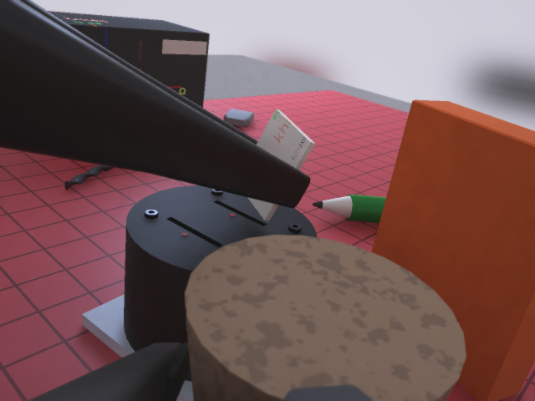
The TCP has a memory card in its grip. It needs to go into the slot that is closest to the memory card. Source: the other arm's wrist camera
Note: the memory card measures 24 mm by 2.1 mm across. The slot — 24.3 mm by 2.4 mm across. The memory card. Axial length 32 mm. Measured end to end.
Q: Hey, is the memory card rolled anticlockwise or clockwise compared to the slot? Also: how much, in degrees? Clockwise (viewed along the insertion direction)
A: Clockwise, 21°

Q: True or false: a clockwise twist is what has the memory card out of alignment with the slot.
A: True

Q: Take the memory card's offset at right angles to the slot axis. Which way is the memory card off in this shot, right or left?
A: It's off to the right.

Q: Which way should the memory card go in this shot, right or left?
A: It should go left.

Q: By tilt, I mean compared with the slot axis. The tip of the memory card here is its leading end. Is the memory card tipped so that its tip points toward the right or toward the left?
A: Its tip points toward the left.
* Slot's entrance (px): [239, 212]
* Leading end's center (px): [251, 201]
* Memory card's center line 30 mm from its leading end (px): [291, 130]
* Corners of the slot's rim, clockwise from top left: [213, 201], [217, 200], [267, 224], [263, 226]
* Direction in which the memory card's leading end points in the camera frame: [-0.47, 0.80, 0.36]
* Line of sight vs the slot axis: 64°
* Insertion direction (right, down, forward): [-0.14, 0.90, 0.40]
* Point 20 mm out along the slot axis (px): [246, 161]
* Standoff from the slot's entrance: 5 mm
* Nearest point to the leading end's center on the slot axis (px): [241, 200]
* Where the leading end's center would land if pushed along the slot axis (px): [249, 213]
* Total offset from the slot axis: 4 mm
